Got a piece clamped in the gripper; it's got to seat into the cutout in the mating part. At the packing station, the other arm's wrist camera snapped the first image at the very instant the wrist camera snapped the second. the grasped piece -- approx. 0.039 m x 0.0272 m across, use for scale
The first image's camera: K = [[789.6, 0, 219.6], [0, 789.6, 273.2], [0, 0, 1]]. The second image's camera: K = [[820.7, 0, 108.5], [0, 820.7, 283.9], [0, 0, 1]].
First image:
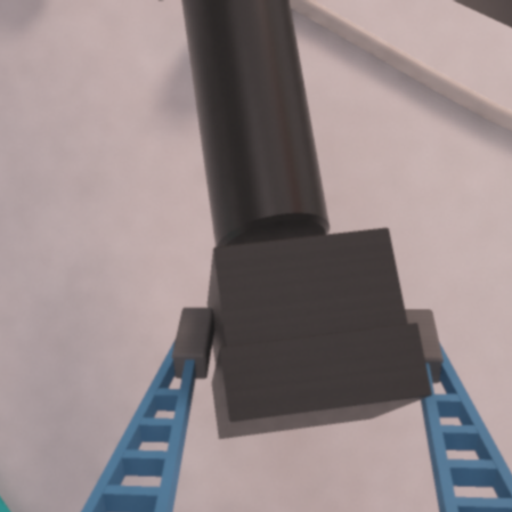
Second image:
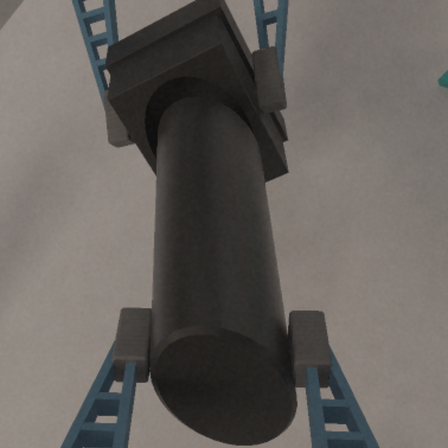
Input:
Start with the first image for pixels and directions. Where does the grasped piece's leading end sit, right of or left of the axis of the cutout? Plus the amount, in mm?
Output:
left, 2.4 mm

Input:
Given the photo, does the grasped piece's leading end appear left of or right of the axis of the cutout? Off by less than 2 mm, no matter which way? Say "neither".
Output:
left

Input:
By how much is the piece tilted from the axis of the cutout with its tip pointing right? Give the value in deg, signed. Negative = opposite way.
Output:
0

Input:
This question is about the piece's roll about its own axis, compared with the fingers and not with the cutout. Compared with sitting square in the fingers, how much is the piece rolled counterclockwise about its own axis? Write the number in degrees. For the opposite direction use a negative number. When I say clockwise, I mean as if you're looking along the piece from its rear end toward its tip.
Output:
30

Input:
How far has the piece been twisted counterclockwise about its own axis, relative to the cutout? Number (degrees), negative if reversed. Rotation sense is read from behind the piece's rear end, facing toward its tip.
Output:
4

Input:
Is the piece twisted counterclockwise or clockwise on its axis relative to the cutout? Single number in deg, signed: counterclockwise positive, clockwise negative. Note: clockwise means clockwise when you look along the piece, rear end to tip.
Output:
4

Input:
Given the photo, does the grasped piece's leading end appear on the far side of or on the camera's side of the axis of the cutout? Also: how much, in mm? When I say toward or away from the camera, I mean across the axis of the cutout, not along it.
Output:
far side, 1.3 mm

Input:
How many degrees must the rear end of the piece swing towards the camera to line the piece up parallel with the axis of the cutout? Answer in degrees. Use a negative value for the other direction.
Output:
0

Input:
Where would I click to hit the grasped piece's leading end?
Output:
(272, 245)

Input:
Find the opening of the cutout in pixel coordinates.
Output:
(286, 268)

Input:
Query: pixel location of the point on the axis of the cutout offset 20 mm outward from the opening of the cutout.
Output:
(274, 189)

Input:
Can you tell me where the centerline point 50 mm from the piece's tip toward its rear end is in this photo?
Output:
(243, 61)

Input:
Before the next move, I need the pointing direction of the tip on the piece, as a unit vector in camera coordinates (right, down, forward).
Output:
[0.13, 0.96, -0.26]

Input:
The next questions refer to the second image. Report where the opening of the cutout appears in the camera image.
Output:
(200, 137)

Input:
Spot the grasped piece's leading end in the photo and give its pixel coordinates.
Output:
(210, 149)

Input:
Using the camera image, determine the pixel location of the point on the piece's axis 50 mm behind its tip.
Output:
(216, 253)

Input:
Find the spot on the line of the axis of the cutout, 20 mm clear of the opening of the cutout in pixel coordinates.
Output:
(201, 173)

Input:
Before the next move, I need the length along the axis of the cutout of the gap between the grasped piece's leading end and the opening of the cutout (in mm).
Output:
6.4 mm

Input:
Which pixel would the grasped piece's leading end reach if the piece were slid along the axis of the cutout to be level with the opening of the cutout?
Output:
(209, 138)

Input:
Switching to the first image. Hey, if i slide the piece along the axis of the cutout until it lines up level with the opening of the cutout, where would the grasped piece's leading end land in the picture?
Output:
(277, 271)
